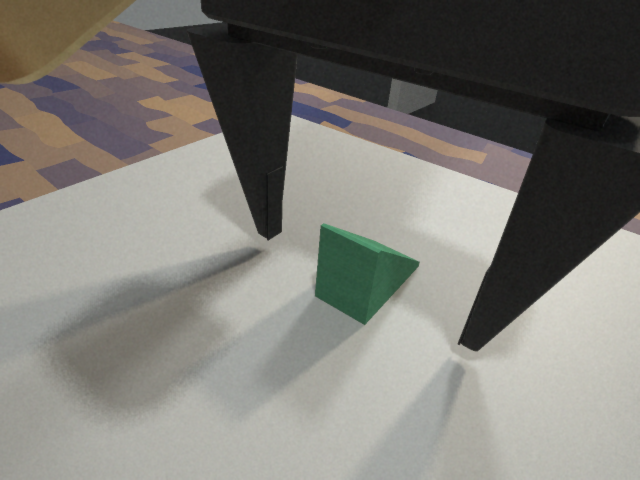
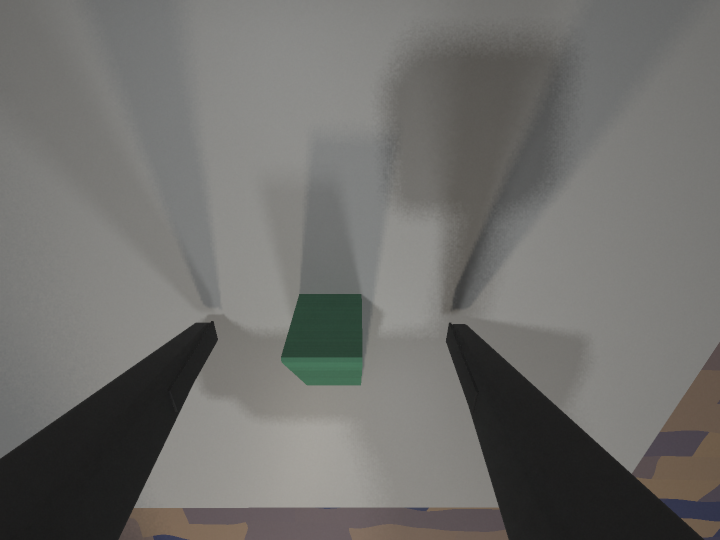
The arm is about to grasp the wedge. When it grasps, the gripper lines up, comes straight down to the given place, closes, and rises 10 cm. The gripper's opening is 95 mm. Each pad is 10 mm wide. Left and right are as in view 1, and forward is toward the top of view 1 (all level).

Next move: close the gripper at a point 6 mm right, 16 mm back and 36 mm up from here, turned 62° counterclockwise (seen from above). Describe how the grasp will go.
The fingers miss it, and close on air.
